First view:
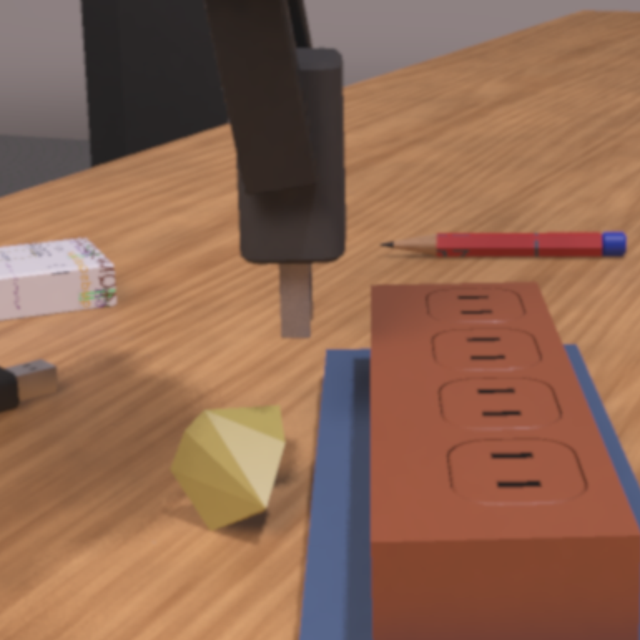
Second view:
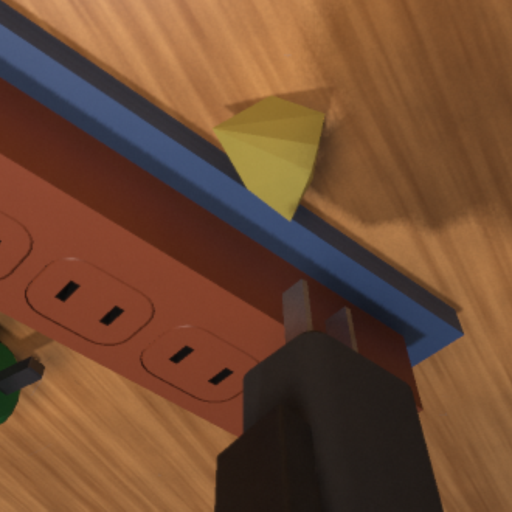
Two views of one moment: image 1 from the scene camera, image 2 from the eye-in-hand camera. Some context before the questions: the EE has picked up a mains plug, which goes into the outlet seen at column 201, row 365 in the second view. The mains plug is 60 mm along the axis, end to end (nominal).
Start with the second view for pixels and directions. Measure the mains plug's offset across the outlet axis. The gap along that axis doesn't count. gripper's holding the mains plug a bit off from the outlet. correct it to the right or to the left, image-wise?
to the left
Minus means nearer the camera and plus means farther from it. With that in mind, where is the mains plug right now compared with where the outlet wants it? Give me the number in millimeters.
-31.1 mm
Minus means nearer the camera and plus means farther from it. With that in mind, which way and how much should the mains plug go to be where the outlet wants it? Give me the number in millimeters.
+31.1 mm
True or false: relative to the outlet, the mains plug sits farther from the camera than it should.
False
